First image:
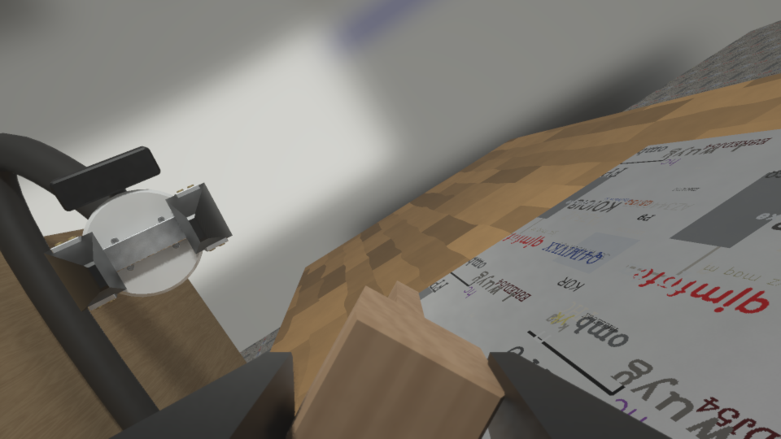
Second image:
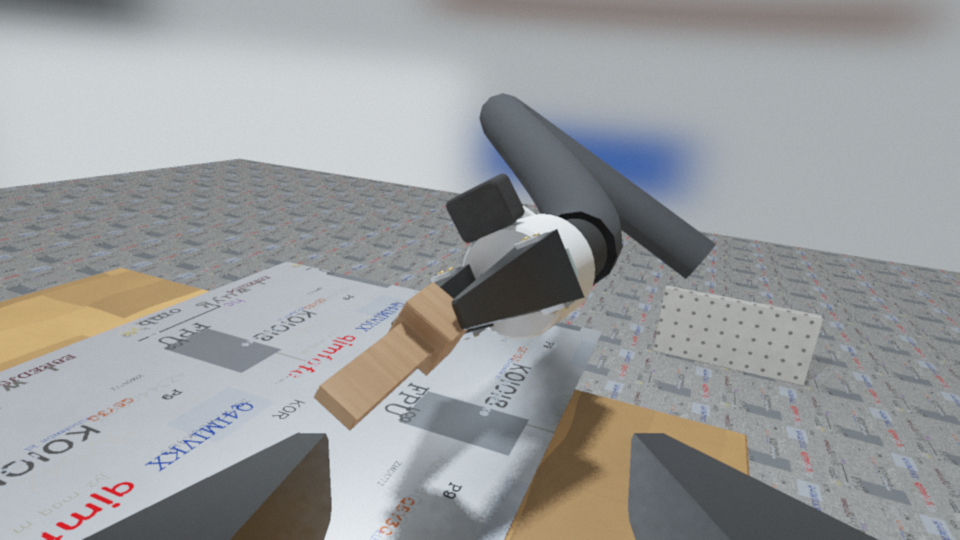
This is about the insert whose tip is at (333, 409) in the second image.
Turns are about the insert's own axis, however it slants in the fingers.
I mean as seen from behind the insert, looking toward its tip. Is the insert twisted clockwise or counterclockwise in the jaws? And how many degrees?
29 deg clockwise

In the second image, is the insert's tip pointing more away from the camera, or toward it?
Toward

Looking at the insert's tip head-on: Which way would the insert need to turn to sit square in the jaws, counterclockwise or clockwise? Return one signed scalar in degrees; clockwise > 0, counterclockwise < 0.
29

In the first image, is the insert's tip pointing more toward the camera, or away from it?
Away

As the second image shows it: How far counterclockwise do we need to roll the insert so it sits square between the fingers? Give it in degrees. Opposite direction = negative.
-29
